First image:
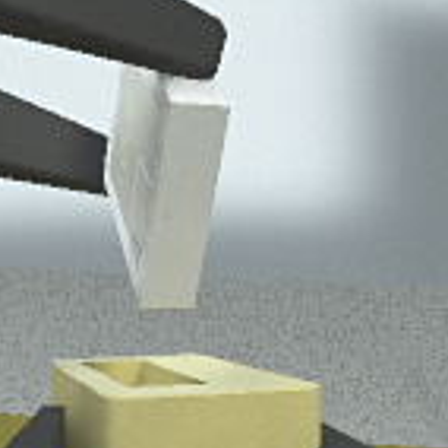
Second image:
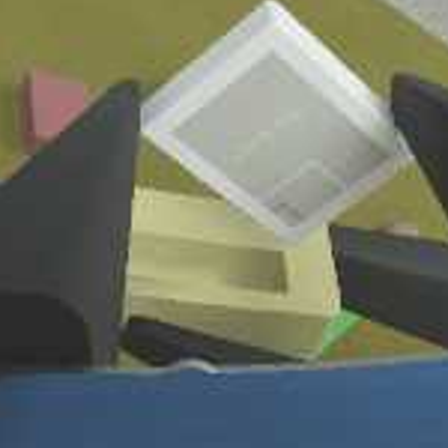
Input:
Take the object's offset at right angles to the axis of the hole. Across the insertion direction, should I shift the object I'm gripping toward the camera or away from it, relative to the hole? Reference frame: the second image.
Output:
I should shift it toward the camera.
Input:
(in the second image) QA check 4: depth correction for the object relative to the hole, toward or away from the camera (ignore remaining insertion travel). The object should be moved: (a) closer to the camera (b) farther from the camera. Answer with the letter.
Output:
a
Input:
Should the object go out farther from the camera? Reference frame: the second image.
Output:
No
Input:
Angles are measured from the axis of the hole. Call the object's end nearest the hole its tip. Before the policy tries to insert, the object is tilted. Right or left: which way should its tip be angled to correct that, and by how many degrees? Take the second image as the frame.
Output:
Right, 31 degrees
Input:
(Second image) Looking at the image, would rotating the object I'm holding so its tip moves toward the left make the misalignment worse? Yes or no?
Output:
Yes
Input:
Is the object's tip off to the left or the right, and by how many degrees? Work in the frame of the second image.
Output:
The left, 31°
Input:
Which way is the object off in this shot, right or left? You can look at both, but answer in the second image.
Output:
It's off to the right.
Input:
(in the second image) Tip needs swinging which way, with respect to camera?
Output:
Away from the camera.
